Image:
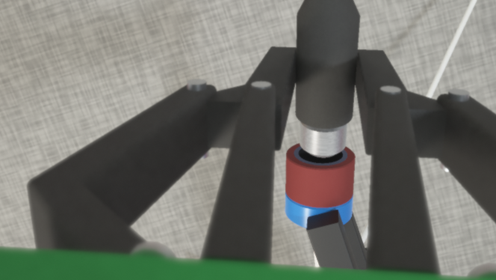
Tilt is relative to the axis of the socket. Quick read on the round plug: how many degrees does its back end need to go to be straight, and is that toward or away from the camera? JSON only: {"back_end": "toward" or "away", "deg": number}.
{"back_end": "away", "deg": 11}
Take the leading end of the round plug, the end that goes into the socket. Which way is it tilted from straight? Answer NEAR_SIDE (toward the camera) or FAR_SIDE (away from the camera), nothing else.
FAR_SIDE
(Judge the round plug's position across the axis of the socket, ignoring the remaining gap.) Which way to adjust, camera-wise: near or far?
Far.
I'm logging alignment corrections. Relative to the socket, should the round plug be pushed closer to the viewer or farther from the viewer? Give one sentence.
It should be pushed farther from the viewer.
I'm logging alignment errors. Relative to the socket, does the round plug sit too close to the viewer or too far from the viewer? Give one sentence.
It sits too close to the viewer.
